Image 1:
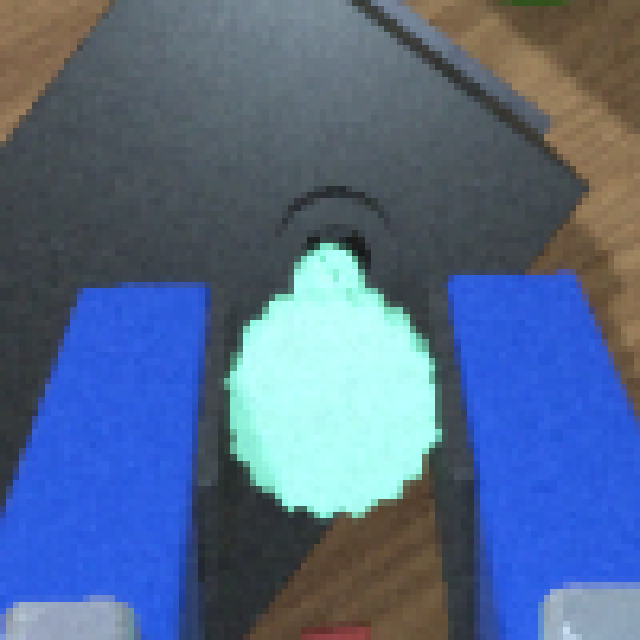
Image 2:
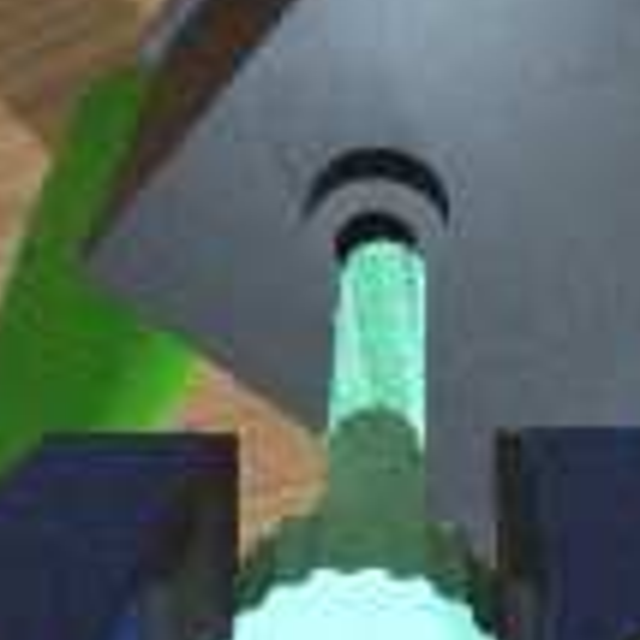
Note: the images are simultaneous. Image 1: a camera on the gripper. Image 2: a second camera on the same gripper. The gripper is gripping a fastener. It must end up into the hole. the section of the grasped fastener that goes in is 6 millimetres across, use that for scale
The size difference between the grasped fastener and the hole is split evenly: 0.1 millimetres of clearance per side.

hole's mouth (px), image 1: (336, 257)
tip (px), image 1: (328, 279)
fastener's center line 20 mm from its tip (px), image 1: (330, 329)
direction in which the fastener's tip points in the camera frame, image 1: [0.01, 0.04, 1.00]
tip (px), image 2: (384, 274)
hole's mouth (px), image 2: (375, 247)
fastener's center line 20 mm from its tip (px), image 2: (375, 427)
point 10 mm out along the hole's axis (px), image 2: (371, 311)
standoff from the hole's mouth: 6.0 mm
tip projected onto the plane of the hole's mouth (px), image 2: (386, 237)
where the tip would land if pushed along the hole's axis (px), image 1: (328, 266)
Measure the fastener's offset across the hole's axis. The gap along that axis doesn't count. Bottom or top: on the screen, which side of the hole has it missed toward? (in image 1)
bottom
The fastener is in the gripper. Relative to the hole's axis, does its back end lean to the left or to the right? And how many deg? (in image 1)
0°
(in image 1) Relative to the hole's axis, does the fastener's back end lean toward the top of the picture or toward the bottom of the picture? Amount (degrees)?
0°
